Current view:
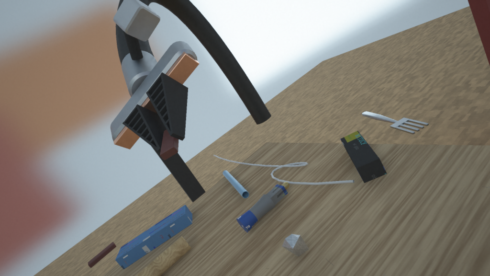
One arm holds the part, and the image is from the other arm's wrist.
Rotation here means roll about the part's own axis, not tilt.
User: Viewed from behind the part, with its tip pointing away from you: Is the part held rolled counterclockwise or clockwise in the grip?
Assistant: counterclockwise
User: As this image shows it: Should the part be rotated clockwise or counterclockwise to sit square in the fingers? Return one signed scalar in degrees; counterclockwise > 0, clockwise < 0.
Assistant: 18
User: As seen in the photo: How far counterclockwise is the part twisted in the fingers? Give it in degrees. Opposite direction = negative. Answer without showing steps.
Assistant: -18
